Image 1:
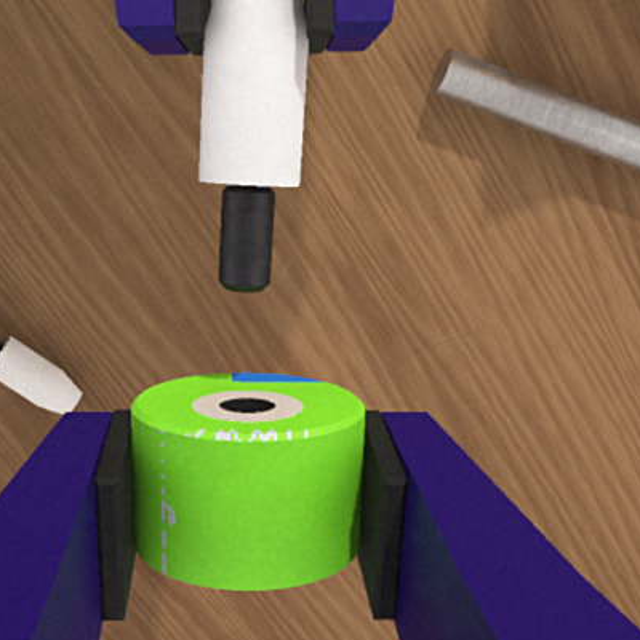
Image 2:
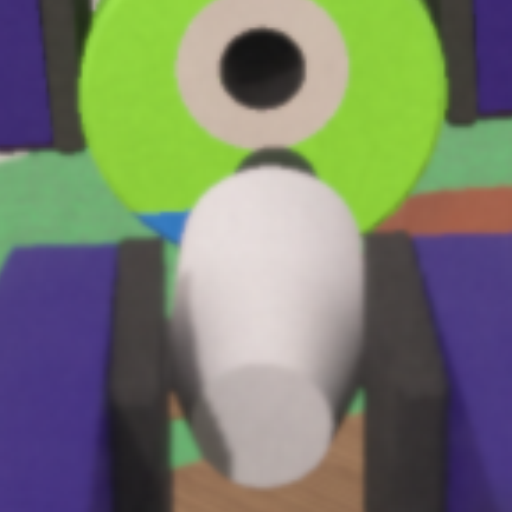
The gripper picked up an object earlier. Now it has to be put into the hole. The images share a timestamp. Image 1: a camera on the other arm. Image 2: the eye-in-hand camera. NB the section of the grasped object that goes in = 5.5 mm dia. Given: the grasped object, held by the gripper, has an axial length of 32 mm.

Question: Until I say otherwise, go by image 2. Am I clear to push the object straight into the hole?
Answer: Not yet. Swing the object's rear end 2.3 degrees to the right, pivoting on its tip. Shift the object 3.9 mm toward the viewer. Then guide it straight in.
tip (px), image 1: (243, 289)
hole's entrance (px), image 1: (247, 405)
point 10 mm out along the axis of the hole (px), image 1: (248, 311)
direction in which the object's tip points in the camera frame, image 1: [-0.05, 0.97, 0.25]
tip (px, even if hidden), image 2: (275, 182)
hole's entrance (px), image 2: (262, 69)
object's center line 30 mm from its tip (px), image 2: (262, 402)
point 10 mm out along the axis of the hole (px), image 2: (264, 116)
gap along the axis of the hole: 11.6 mm
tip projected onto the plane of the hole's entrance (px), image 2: (272, 122)
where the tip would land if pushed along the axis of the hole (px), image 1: (242, 395)
